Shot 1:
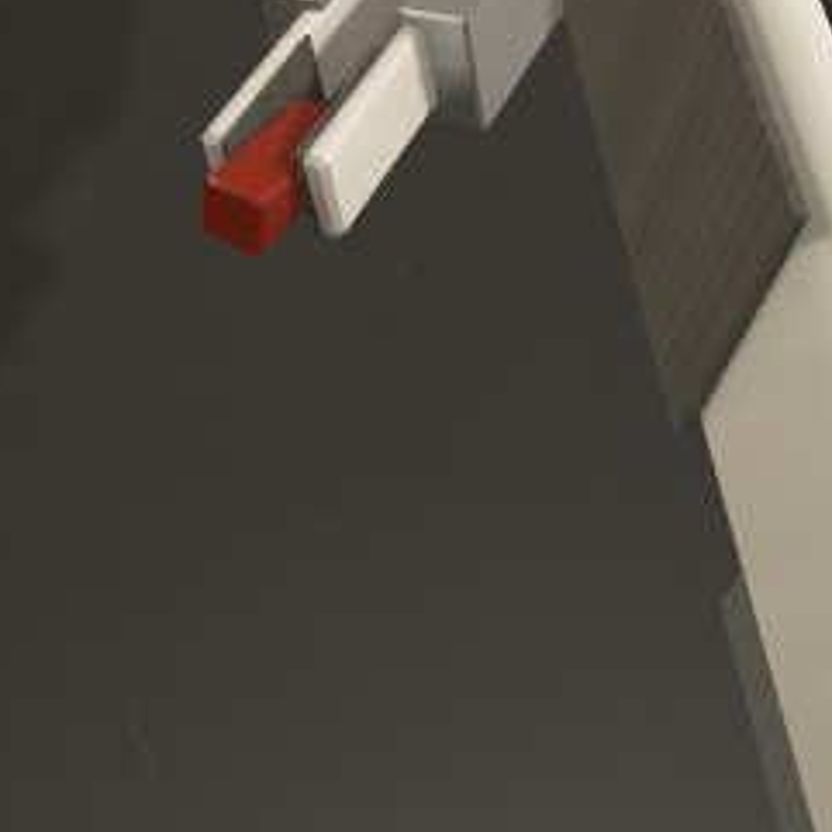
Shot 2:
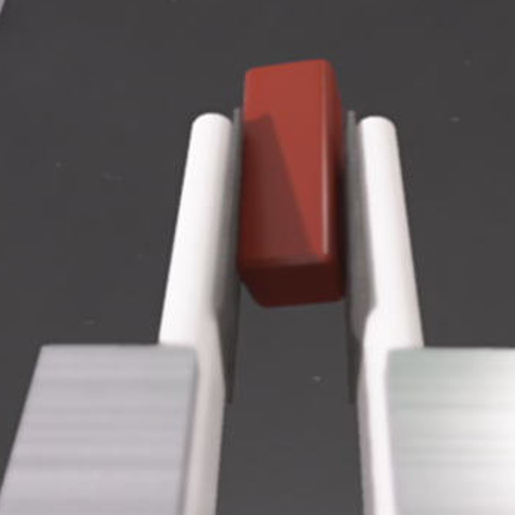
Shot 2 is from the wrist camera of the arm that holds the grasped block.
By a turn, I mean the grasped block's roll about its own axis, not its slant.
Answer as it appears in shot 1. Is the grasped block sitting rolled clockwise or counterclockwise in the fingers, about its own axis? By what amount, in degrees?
clockwise, 12°
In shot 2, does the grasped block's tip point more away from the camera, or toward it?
away
